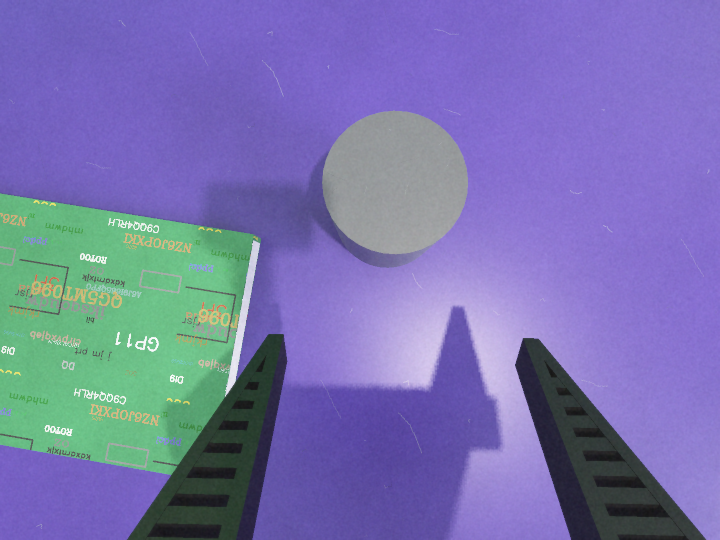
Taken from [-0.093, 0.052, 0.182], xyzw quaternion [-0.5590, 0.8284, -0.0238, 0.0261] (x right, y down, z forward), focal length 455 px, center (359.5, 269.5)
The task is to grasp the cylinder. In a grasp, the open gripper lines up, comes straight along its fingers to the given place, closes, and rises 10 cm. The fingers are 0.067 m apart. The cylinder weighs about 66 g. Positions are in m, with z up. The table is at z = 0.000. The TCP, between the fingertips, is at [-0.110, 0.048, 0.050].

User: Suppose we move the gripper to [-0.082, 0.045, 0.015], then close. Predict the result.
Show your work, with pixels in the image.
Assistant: Open fingertips: [282, 265] and [464, 268]
Their height above the table: 0.015 m
Way in: clear.
The fingers overlap it by 0.005 m from their tips.
They only catch its edge, so the first finger pushes it aside.
Answer: A finger catches its edge, and pushes it aside.

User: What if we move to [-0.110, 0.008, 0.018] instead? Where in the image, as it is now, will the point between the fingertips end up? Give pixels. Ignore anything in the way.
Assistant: [498, 298]

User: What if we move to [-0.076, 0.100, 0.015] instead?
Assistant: [227, 307]
